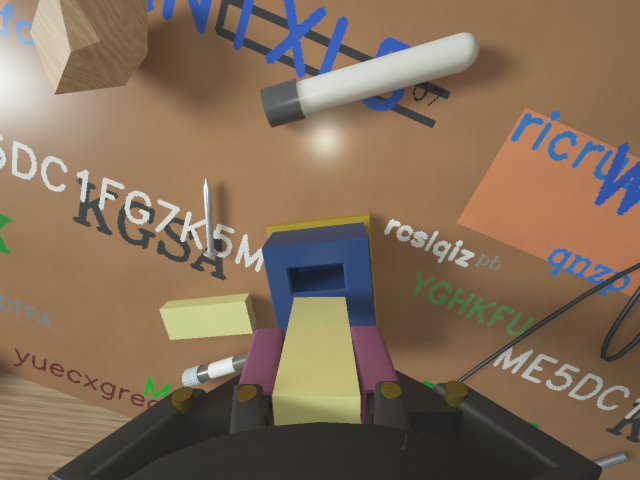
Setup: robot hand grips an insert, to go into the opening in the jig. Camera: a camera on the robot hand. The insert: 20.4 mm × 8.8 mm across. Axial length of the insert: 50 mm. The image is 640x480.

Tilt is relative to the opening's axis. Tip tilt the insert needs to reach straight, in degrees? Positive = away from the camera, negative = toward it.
-3°
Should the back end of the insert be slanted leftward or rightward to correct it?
It should be slanted leftward.
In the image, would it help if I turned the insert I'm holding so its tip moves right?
Yes
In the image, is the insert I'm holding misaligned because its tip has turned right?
No
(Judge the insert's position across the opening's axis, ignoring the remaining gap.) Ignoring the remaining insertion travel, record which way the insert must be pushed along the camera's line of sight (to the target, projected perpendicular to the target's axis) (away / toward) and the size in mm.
Toward, 7.2 mm
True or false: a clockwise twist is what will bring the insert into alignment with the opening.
False
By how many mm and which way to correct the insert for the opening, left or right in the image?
2.3 mm left
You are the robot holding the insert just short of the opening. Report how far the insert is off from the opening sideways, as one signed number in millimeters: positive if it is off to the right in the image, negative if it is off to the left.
+2.3 mm
